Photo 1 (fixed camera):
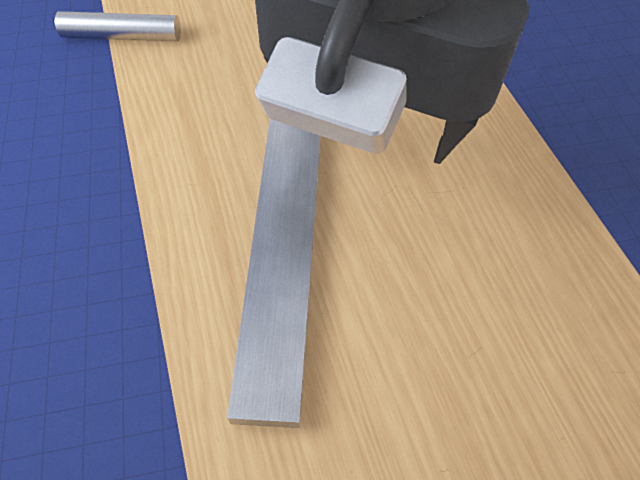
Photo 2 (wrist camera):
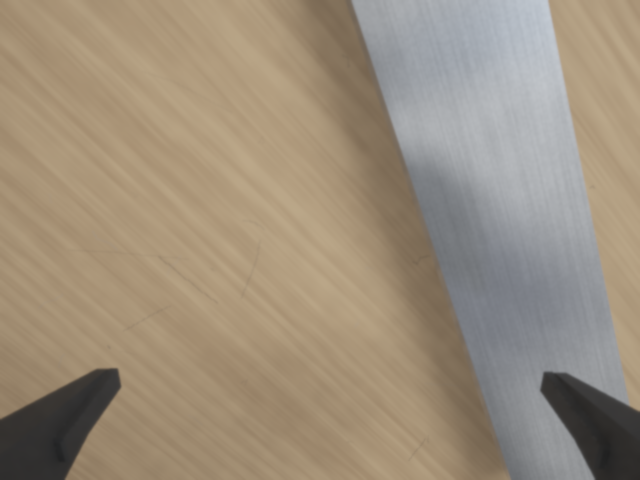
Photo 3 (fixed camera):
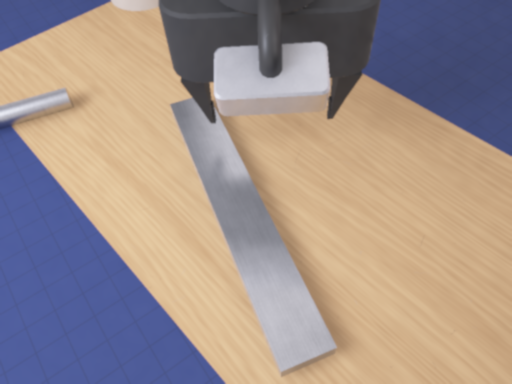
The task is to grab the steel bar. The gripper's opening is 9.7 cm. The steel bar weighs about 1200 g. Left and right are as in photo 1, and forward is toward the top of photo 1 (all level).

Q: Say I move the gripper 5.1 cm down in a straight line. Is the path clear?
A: No
